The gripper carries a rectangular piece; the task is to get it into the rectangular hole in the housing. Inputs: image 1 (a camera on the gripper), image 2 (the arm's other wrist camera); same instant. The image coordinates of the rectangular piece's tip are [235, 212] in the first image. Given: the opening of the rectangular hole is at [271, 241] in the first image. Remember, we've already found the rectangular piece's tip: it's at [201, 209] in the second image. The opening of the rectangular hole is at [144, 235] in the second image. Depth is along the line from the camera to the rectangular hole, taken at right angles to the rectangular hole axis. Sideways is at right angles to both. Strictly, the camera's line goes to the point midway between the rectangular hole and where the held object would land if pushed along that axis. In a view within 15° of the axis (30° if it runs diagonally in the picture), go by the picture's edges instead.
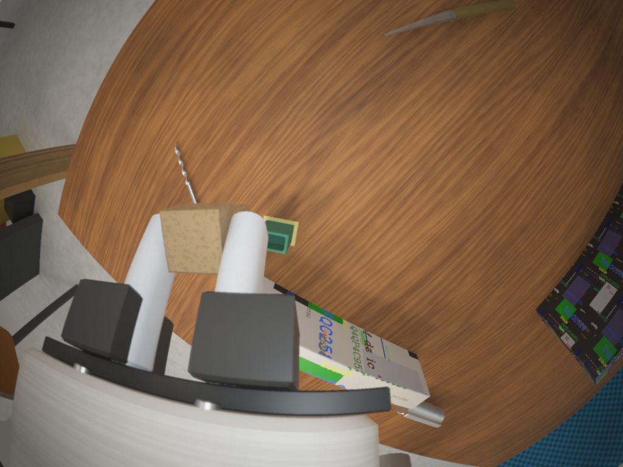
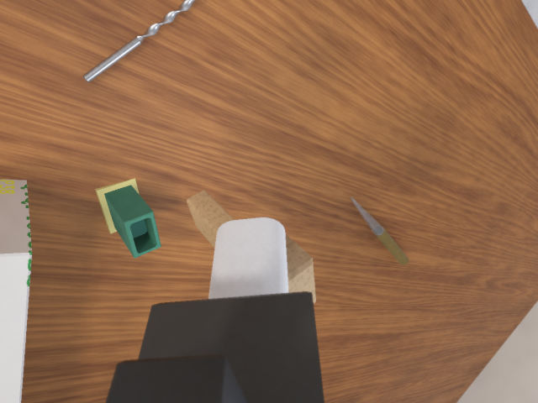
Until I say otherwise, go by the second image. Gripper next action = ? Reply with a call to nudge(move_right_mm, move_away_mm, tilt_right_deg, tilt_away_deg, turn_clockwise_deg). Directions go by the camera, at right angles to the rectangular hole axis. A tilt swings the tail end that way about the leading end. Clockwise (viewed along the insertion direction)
nudge(-22.0, 8.7, 2, -2, 11)
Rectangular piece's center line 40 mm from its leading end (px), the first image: [201, 235]
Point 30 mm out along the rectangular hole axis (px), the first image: [258, 260]
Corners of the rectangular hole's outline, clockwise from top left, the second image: [129, 224], [150, 216], [157, 245], [137, 254]
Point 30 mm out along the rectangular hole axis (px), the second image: [176, 280]
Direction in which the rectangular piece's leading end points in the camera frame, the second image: [-0.58, -0.48, 0.65]
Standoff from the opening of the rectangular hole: 19.6 mm
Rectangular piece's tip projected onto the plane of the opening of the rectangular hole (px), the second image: [177, 186]
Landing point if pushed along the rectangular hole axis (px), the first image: [246, 206]
